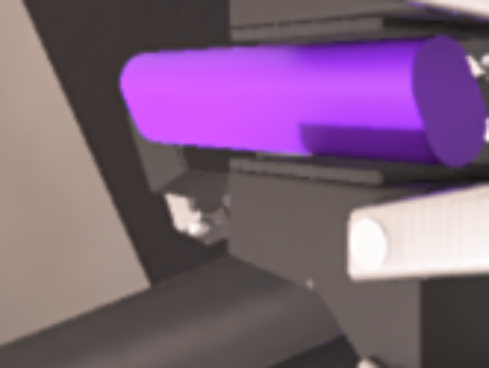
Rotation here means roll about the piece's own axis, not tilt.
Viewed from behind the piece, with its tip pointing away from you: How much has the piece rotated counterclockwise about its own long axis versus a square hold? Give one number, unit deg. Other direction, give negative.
27
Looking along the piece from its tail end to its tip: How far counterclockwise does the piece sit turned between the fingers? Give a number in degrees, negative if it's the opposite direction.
27
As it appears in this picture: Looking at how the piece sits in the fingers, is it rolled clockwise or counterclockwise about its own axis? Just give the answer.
Counterclockwise
